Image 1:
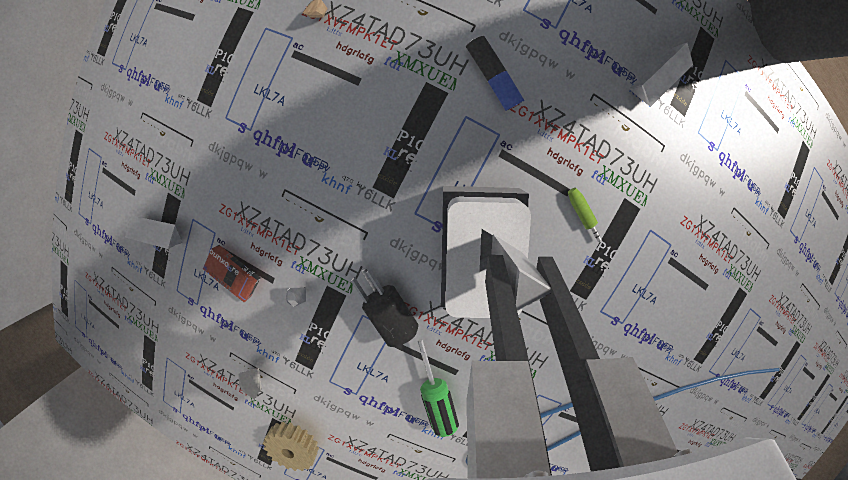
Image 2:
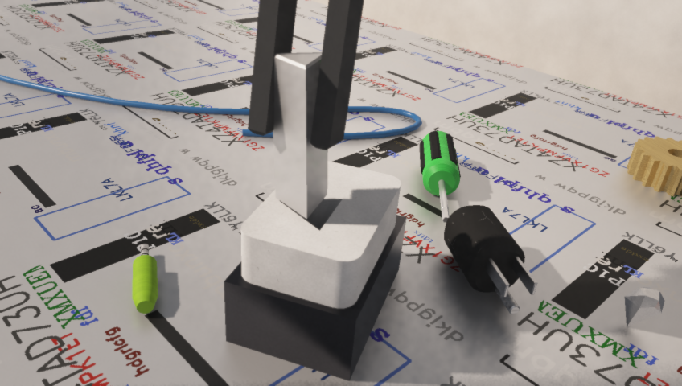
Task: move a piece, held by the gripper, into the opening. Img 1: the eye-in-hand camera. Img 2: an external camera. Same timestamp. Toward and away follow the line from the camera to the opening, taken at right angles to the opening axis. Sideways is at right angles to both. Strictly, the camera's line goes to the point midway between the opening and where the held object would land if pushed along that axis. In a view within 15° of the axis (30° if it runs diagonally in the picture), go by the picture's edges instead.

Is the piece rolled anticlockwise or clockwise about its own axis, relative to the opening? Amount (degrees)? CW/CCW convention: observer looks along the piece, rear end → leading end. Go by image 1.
1° clockwise

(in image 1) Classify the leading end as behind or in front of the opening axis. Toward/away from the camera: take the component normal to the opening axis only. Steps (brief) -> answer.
Image 1: leading end at (501, 251), opening at (493, 251)
Image 2: leading end at (303, 204), opening at (314, 209)
Let g be the gap along the axis, d the offset away from image 1's camera, and s the offset to the right in image 1
s ≈ 3.9 mm
In image 1 it looks 2.3 mm out along the axis: 0.3 g + 0.95 d - 0.03 s = 2.3
In image 2 it looks 1.5 mm out along the axis: 0.85 g + 0.52 d - 0.07 s = 1.5
Solving: g = 0.7 mm, d = 2.3 mm
Answer: behind

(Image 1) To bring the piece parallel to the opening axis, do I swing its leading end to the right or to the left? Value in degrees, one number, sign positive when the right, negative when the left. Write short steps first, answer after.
Leading end at (501, 251)
50 mm back along its center line: (524, 284)
If it were straight, that would be at (518, 284)
The difference has a component of 5.6 px to the right
At about 2.35 px/mm, that's 5.6 / 2.35 = 2.4 mm
Its rear end leans asin(2.4 / 50) = 3° that way, so its leading end points to the left
Answer: 3
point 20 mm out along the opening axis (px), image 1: (498, 262)
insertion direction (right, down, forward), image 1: [0.06, -0.24, 0.97]
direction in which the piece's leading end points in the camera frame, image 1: [0.01, -0.25, 0.97]
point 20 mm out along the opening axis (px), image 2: (316, 163)
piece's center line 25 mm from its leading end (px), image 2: (302, 145)
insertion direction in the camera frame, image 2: [-0.07, 0.86, 0.50]
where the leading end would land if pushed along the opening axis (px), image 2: (303, 206)
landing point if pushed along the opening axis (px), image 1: (501, 251)

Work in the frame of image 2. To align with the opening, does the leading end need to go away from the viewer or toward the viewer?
toward
